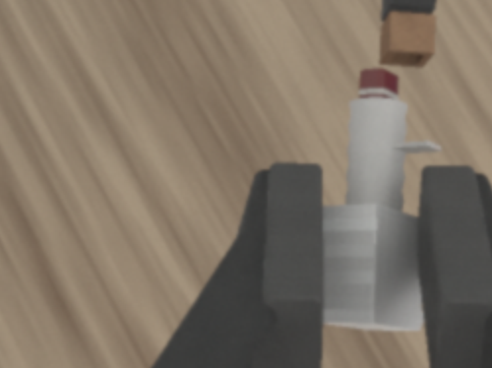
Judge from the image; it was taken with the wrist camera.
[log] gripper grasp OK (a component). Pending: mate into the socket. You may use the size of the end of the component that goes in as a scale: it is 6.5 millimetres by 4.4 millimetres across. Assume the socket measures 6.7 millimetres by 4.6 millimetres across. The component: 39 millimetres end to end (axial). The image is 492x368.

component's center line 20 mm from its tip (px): (374, 200)

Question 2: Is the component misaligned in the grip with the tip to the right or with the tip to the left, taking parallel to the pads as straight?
right
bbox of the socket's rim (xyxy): [389, 52, 423, 64]

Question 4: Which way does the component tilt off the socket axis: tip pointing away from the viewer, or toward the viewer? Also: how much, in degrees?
0°

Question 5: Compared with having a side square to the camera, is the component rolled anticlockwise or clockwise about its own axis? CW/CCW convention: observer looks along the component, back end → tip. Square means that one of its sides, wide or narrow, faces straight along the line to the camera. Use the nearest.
anticlockwise
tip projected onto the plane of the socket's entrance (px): (380, 56)
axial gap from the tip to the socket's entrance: 2.8 mm
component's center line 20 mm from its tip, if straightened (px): (374, 200)

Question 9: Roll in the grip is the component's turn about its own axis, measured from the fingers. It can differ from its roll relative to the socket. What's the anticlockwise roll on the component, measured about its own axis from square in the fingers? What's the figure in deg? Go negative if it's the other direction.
+31
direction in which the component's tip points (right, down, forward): [0.05, -0.99, 0.15]
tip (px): (379, 73)
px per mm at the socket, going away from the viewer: 1.7

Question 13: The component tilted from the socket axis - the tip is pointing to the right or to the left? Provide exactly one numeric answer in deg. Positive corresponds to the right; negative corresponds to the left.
0

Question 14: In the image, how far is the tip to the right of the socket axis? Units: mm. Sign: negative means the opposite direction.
-4.1
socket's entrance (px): (406, 58)

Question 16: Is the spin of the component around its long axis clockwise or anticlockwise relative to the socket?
anticlockwise

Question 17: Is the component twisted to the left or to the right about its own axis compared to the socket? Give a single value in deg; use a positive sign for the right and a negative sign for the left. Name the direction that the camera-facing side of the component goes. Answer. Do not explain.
-37
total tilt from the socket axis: 0°
